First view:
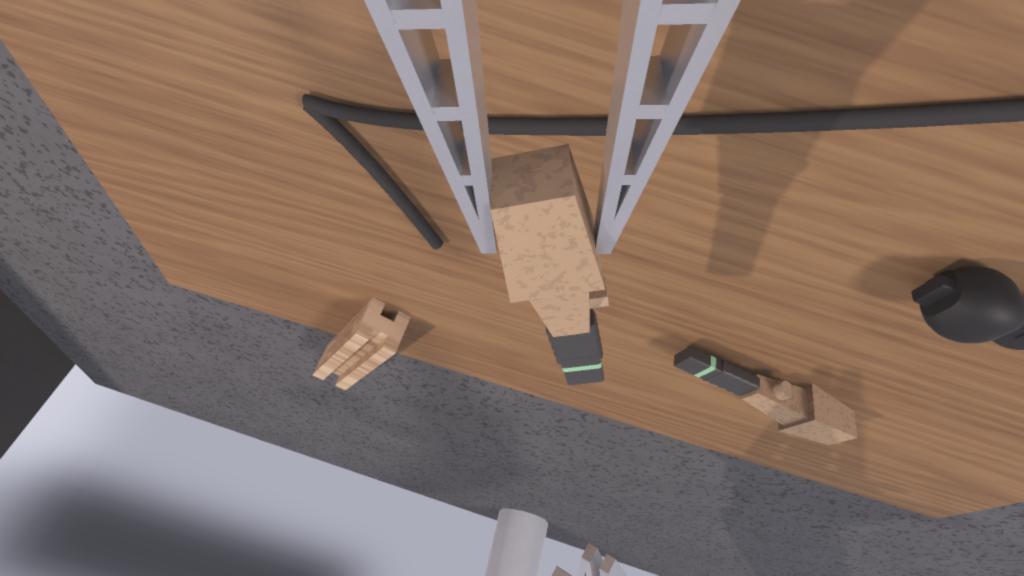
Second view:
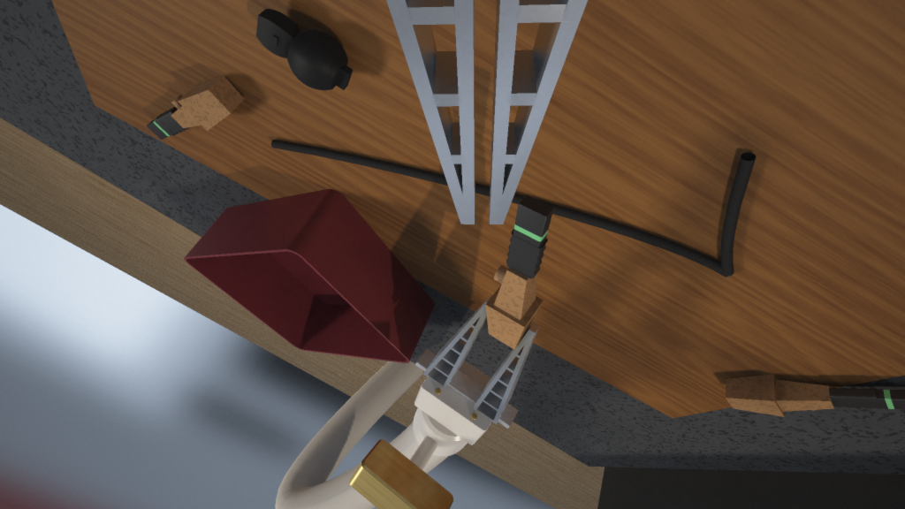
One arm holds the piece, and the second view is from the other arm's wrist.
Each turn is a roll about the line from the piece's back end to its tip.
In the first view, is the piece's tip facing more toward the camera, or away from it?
away
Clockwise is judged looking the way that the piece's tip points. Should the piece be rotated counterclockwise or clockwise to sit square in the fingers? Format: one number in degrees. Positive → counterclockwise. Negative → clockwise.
-4
